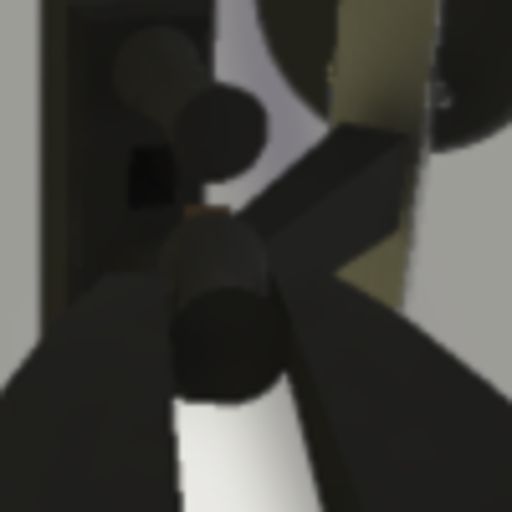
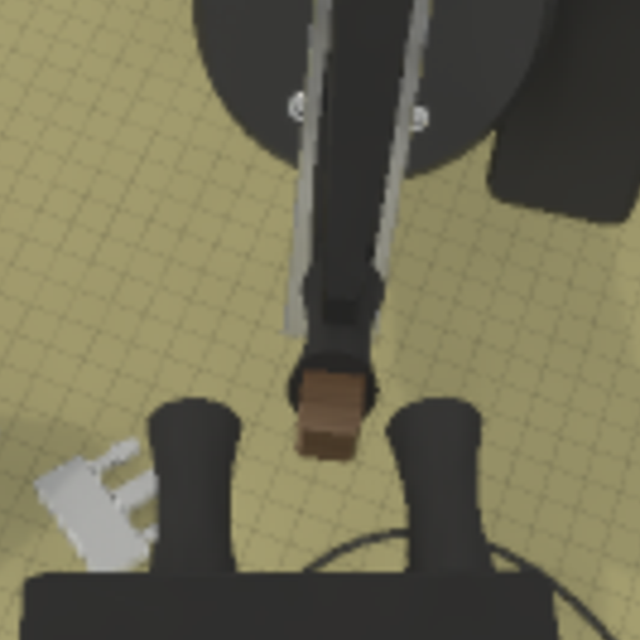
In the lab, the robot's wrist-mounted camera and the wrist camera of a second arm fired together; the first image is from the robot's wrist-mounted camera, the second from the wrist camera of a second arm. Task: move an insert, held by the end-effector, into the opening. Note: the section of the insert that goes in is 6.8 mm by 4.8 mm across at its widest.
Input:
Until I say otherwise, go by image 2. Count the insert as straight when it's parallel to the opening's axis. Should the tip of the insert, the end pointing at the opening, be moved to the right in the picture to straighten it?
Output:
Yes
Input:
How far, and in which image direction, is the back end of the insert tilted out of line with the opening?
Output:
6° to the right
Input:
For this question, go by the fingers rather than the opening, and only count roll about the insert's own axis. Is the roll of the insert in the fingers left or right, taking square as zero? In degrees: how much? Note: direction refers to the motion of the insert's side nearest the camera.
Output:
0°
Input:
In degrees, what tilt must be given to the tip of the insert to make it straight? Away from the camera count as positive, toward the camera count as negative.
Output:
+17°
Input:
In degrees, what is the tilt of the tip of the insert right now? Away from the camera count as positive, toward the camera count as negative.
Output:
-17°
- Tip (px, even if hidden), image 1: (207, 233)
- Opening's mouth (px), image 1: (152, 176)
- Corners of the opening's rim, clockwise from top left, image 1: (129, 147), (177, 143), (174, 205), (128, 209)
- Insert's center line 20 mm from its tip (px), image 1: (219, 299)
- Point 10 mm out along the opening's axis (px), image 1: (179, 210)
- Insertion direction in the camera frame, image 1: [-0.31, -0.40, 0.86]
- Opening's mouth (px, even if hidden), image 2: (323, 602)
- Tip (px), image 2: (326, 446)
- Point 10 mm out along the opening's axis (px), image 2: (318, 517)
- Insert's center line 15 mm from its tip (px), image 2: (335, 366)
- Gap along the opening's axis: 18.9 mm
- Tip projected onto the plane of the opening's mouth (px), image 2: (335, 602)
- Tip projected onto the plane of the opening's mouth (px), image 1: (153, 166)
